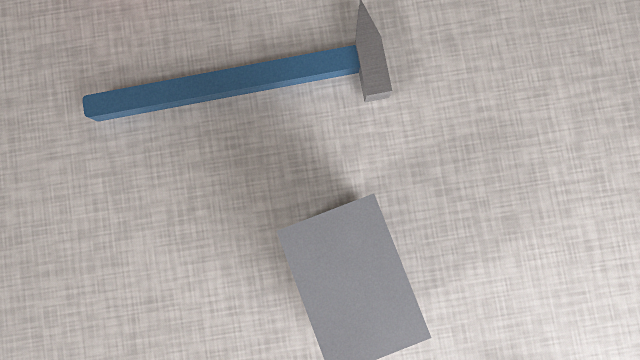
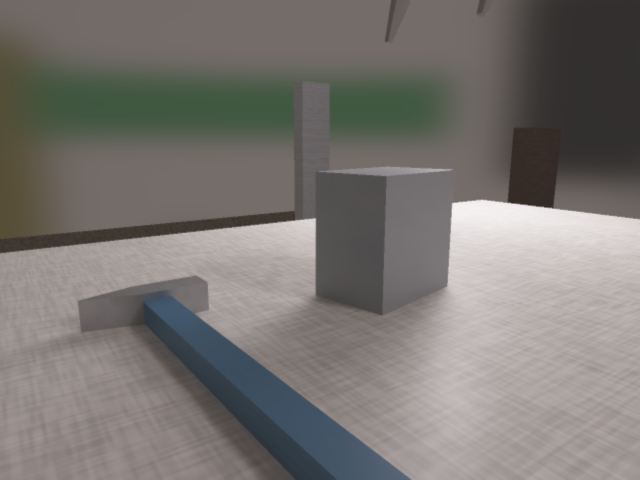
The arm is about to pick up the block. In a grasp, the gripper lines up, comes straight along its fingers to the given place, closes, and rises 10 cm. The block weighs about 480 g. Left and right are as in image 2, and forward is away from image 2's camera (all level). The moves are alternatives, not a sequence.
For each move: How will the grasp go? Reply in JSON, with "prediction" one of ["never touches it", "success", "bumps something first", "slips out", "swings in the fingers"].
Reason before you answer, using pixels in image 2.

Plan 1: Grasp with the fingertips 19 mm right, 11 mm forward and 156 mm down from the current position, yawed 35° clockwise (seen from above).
Open fingertips: [446, 257] and [432, 232]
Their height above the table: 37 mm
Way in: clear.
The fingers overlap it by 31 mm from their tips.
They meet a corner or a slope.
That's too steep for friction to hold.
Answer: {"prediction": "slips out"}

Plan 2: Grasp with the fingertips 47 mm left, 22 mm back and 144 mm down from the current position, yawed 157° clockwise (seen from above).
Open fingertips: [312, 230] and [418, 247]
Their height above the table: 48 mm
Way in: clear.
The fingers overlap it by 49 mm from their tips.
Width at the pads: 62 mm
Once gripped, the pads press on it head-on.
Weight: about 480 g
Center of mass: [385, 232]
The pads can hold that.
Answer: {"prediction": "success"}
